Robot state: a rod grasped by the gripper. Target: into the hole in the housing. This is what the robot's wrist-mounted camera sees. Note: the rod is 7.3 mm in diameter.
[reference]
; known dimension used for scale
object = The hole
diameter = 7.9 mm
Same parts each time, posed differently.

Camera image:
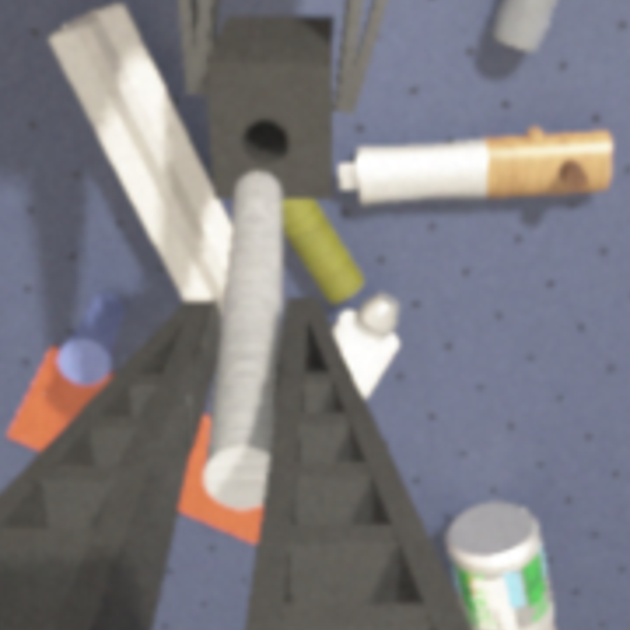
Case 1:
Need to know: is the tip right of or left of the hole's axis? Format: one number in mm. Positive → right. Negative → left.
0
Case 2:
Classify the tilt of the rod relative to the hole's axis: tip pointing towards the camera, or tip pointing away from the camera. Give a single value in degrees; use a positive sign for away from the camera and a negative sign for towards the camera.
+0.6
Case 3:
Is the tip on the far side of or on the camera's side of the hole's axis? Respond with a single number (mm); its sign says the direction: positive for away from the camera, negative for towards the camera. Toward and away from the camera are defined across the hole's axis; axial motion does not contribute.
+2
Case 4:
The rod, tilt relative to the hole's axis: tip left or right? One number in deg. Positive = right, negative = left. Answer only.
-2.5
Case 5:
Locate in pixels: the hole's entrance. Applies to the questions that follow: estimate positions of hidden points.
(265, 143)
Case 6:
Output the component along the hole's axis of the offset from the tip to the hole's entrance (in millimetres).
20 mm

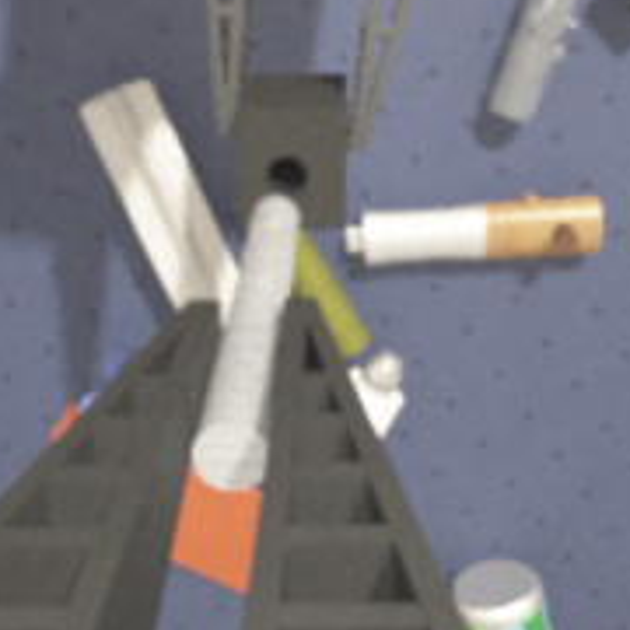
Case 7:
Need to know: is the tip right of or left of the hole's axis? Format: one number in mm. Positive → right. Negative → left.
0
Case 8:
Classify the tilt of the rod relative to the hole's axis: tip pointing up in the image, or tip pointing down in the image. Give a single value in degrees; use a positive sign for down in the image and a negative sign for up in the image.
-0.3
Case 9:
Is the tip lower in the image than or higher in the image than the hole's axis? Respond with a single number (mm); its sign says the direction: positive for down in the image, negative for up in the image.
-4
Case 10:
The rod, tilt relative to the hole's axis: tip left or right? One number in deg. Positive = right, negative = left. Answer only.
+0.2
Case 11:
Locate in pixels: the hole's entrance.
(286, 177)
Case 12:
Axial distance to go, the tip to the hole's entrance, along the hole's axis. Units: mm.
Unclear at this size: roughly 27 to 48 mm. A closer look would help.

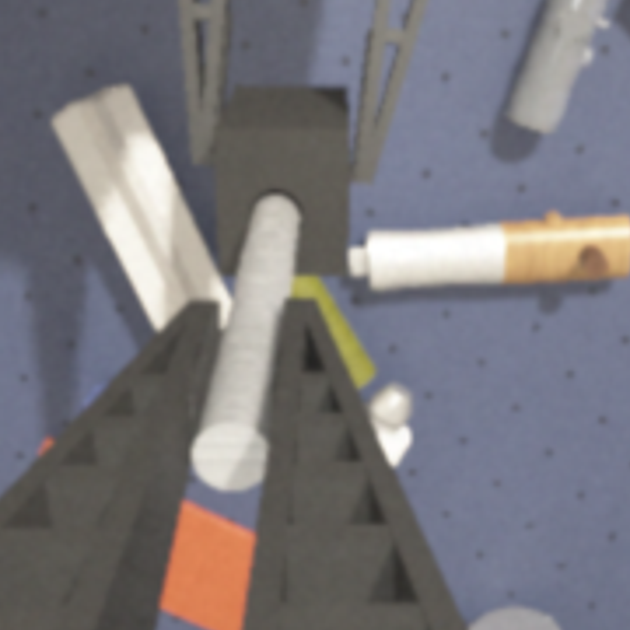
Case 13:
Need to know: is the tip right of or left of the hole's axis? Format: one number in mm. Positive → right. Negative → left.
0
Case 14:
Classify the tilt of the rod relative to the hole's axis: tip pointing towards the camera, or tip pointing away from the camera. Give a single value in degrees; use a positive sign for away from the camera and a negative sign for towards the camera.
0.0
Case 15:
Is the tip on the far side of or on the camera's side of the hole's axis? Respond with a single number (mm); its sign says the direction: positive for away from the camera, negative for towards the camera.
0
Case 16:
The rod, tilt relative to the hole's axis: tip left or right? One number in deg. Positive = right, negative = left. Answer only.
0.0
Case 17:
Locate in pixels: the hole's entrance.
(276, 216)
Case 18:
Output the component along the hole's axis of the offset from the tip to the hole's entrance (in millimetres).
1 mm

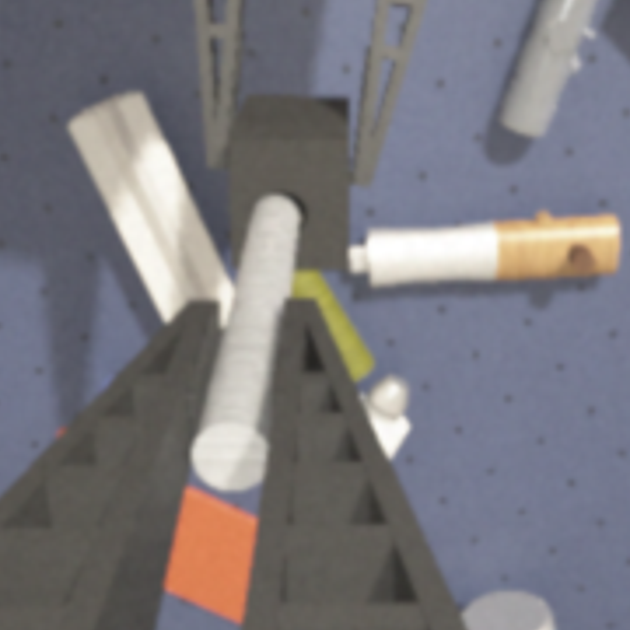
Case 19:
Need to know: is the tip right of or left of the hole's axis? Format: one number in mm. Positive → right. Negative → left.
-1
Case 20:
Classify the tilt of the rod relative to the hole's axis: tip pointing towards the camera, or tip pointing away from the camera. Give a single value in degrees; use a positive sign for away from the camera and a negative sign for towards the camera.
0.0
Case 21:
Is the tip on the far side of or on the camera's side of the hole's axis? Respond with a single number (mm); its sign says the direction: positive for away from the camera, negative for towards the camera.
-5
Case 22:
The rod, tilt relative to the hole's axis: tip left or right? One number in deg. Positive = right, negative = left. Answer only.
0.0
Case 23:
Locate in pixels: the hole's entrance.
(283, 215)
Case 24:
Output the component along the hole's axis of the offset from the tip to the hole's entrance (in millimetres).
18 mm
